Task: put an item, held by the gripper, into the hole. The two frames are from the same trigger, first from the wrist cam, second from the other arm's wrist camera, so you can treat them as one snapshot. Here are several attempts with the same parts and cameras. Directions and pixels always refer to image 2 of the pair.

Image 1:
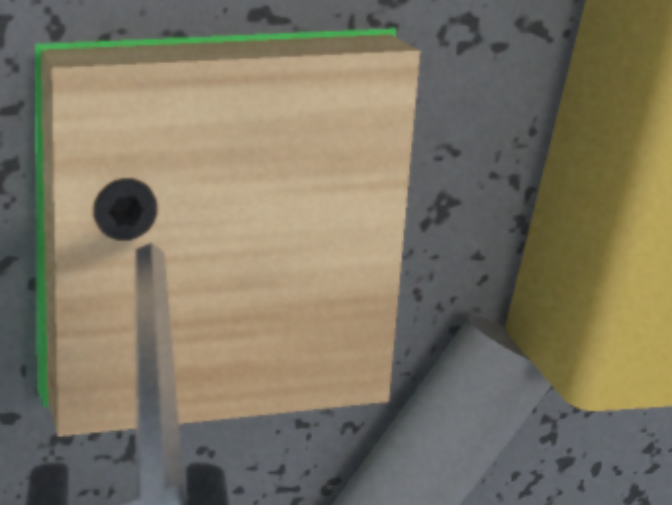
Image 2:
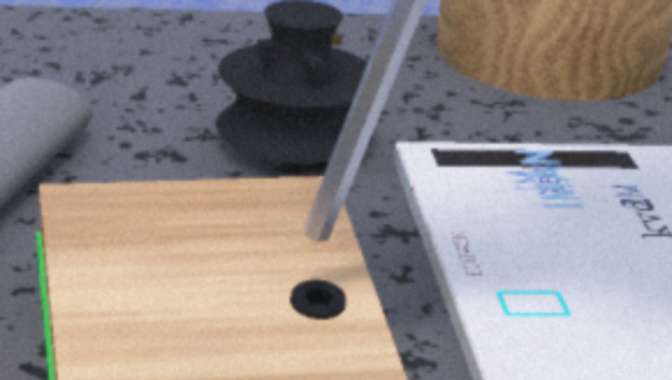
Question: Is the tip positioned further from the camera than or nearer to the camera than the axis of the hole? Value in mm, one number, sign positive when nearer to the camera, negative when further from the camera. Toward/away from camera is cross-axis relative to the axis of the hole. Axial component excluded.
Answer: -3
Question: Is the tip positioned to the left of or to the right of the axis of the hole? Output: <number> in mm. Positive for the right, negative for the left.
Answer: -2
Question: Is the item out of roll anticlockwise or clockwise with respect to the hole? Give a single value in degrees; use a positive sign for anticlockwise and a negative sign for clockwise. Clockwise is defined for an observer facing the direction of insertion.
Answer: 23.2

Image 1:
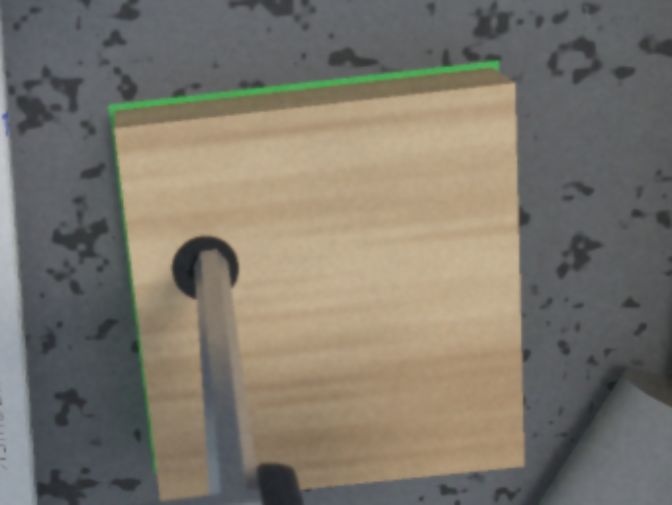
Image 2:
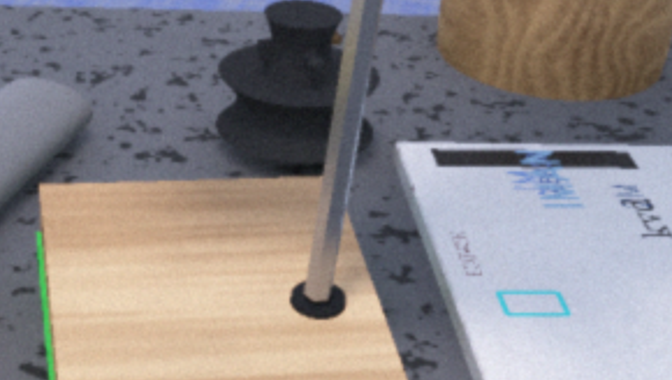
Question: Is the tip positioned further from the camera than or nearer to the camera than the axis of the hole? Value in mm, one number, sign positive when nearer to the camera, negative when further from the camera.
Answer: 2
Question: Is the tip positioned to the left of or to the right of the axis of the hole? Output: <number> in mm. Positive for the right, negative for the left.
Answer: 0
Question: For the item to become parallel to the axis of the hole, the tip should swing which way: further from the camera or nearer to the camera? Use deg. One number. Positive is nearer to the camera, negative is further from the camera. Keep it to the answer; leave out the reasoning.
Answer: 0.4
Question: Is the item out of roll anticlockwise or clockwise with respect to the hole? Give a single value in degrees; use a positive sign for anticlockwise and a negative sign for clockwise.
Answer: 2.4

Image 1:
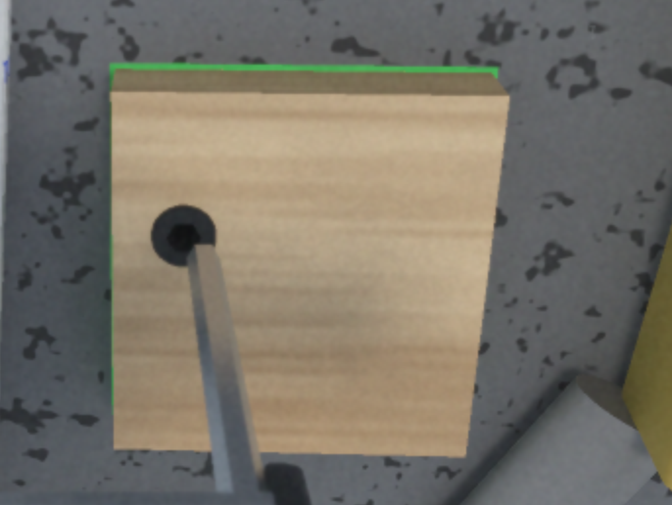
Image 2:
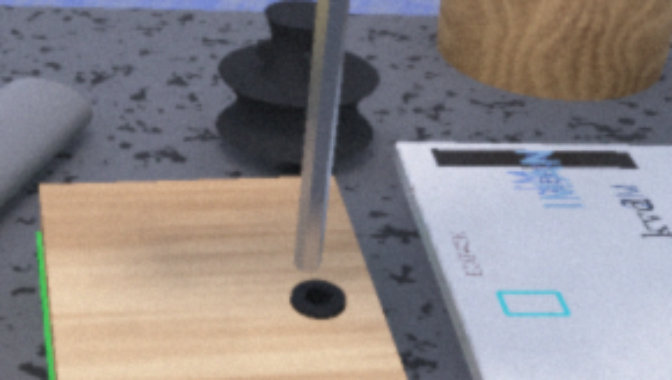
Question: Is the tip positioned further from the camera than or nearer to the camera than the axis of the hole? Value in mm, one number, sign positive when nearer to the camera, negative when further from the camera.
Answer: 1
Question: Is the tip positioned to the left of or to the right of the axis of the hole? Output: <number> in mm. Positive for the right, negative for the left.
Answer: -3
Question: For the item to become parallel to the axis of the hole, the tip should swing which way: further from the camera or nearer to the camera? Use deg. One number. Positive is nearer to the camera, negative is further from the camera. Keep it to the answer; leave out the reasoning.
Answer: 5.8
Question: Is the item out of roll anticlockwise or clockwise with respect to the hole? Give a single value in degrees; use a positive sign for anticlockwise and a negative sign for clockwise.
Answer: 0.0
